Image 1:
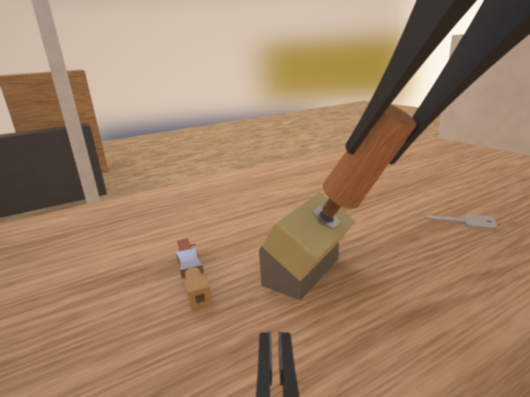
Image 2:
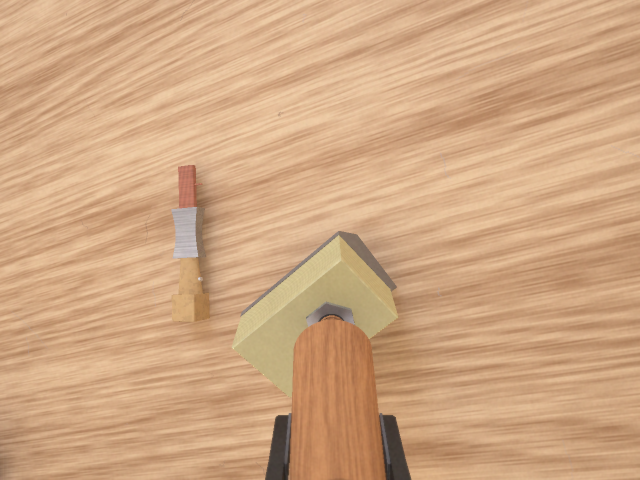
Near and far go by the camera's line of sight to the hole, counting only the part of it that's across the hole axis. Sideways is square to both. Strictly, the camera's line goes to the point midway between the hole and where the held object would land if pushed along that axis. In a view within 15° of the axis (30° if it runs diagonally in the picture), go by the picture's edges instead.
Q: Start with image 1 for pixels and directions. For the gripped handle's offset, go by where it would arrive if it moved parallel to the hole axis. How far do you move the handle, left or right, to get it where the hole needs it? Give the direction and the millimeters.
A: 1 mm right
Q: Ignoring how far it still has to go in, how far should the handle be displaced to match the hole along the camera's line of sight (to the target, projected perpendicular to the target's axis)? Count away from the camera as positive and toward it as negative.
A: -1 mm
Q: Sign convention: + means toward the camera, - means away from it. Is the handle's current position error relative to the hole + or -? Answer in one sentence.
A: The error is -.
